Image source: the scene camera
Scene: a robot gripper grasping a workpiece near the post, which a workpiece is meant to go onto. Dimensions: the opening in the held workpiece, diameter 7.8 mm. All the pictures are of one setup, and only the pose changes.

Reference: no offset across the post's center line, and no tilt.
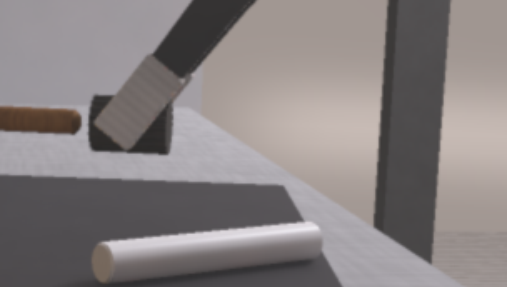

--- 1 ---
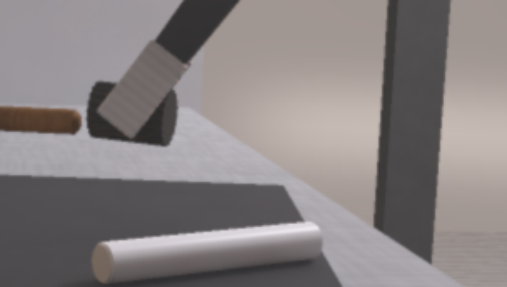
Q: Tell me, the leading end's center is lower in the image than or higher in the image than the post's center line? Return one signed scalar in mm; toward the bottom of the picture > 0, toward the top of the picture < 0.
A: -4
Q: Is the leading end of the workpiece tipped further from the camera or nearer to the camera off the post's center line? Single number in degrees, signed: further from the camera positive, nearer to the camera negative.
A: 8
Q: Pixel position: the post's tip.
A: (80, 122)
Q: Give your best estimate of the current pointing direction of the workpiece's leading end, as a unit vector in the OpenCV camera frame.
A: [-0.95, -0.13, 0.29]

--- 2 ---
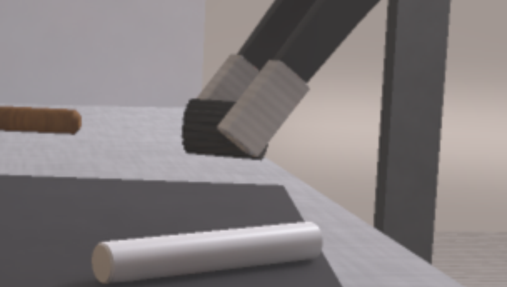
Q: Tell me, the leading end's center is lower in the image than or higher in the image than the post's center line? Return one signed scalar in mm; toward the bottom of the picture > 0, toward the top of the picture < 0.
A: 0
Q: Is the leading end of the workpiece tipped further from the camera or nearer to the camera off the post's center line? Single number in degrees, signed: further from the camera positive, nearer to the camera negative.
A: 11
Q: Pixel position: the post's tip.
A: (80, 122)
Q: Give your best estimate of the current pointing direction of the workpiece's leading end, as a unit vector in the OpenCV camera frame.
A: [-0.93, -0.09, 0.35]

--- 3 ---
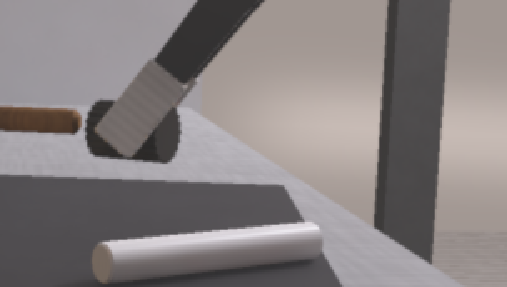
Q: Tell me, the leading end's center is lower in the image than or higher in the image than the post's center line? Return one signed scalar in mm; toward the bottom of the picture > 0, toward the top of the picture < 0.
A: 1
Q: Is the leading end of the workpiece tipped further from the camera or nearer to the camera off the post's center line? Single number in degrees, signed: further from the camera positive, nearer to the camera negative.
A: 19
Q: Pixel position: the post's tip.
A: (80, 122)
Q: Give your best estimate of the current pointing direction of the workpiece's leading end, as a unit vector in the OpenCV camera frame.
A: [-0.87, -0.09, 0.48]

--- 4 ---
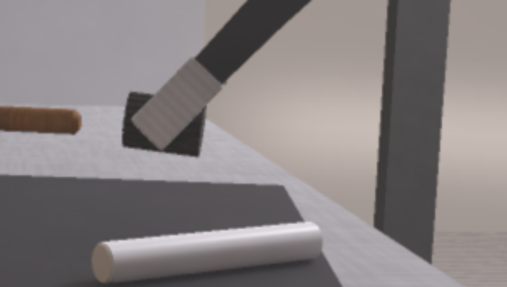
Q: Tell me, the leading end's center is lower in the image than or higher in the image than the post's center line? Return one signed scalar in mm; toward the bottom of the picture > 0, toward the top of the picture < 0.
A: -2
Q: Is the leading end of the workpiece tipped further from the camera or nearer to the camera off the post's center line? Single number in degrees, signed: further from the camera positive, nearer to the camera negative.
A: -2
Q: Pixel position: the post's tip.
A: (80, 122)
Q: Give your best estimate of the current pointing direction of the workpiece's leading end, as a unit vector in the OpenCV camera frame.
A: [-0.98, -0.14, 0.12]

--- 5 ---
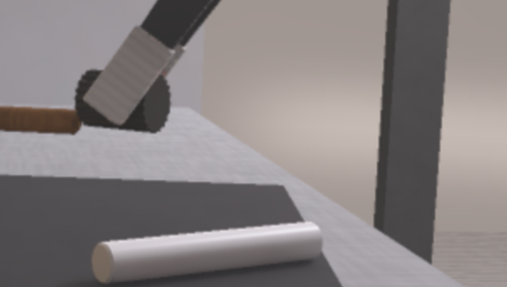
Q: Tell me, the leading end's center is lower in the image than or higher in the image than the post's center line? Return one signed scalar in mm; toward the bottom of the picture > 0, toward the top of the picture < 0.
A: -7
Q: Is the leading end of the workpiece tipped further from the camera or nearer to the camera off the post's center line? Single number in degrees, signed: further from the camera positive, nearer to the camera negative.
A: 20
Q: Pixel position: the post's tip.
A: (80, 122)
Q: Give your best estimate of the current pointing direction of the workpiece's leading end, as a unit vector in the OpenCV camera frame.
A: [-0.87, -0.11, 0.49]

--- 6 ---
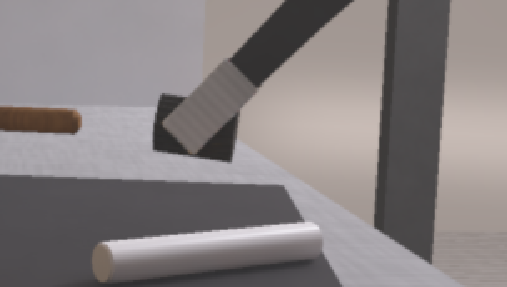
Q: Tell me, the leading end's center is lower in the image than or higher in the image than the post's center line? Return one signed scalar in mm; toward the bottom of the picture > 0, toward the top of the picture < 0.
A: -1
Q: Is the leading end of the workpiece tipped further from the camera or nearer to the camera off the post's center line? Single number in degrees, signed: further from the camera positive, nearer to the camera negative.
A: 0
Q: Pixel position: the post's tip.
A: (80, 122)
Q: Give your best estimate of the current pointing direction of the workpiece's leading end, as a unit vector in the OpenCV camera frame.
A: [-0.98, -0.15, 0.15]

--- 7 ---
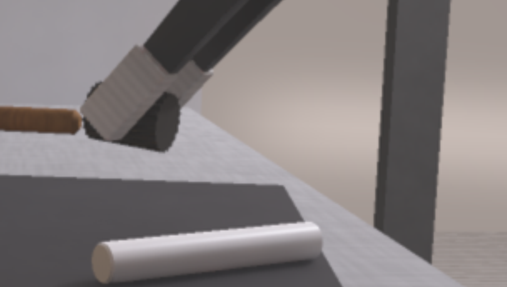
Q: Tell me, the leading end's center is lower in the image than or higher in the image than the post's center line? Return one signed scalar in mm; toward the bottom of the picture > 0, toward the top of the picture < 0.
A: -4
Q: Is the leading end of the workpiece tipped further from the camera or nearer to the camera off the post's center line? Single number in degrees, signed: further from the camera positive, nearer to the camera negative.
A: 16
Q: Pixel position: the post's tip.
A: (80, 122)
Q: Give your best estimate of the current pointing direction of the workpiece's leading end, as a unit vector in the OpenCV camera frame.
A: [-0.89, -0.18, 0.42]
